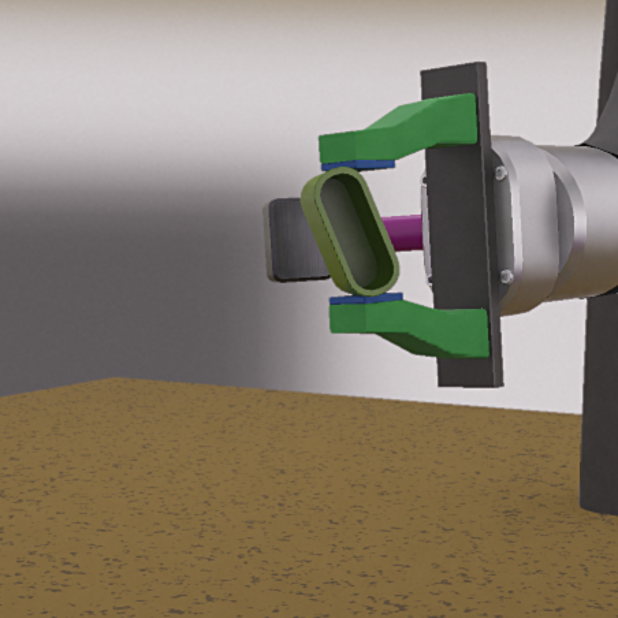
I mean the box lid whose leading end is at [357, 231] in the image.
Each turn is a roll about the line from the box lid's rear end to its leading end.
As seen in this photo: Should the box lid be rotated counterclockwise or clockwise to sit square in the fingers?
Clockwise
